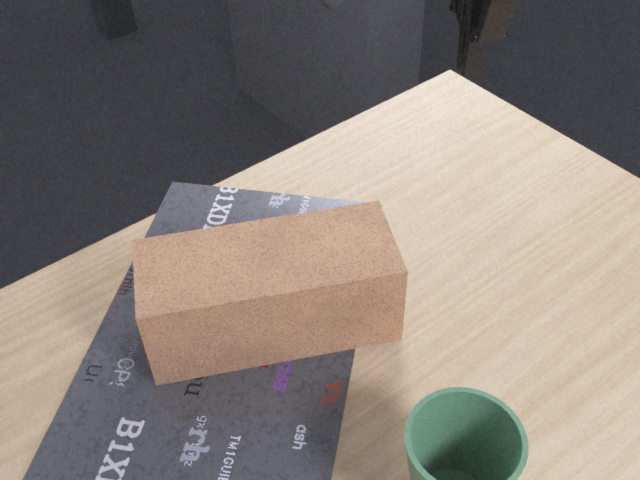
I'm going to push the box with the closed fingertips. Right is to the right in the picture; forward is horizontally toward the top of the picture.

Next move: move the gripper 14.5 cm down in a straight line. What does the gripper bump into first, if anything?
Nothing
